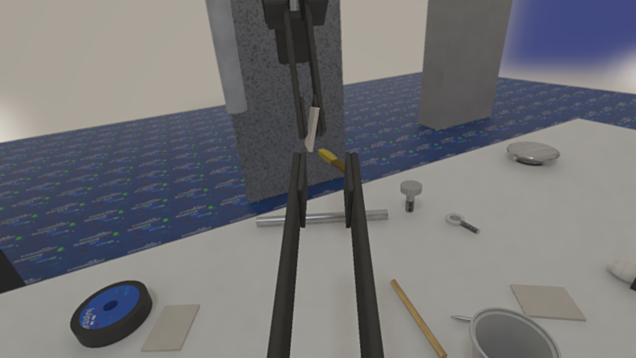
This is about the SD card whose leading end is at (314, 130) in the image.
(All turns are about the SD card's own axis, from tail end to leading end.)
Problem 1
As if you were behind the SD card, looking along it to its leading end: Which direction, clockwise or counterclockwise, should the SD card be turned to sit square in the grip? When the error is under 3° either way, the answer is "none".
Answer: Clockwise
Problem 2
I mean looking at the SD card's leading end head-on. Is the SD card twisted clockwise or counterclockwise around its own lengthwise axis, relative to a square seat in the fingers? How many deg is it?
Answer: Clockwise, 15°
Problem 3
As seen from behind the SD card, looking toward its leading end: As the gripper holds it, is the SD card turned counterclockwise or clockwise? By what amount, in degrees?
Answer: Counterclockwise, 15°
